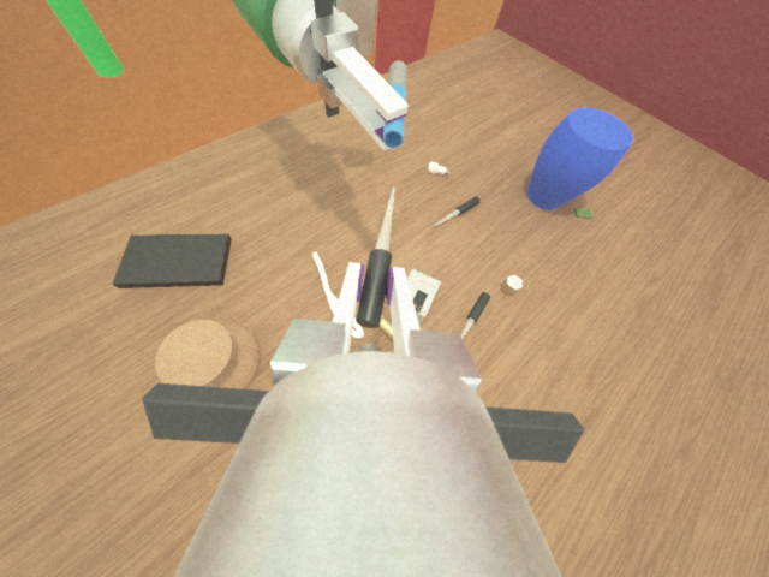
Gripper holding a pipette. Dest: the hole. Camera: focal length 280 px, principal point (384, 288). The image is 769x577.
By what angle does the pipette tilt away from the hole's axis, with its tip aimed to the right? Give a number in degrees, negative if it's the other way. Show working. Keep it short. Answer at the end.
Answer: Tip at (394, 187)
50 mm back along its center line: (381, 252)
If it were straight, that would be at (389, 252)
The difference has a component of 8.2 px to the left
At about 1.66 px/mm, that's 8.2 / 1.66 = 4.9 mm
Its tail end leans asin(4.9 / 50) = 6° that way, so its tip points to the right
Answer: +6
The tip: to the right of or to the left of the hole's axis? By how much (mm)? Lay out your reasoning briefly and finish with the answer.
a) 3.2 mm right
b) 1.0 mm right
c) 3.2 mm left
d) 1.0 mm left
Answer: Tip at (394, 187), hole at (393, 139)
Gap along the axis ≈ 45.3 mm
Pushed straight in, it lands at (397, 139)
Its miss has a component of 4.3 px to the right
Scale that way ≈ 1.36 px/mm
Offset = 4.3 / 1.36 = 3.2 mm
Answer: a
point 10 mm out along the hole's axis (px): (392, 149)
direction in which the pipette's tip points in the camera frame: [0.17, -0.91, 0.37]
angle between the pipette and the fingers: 45 deg
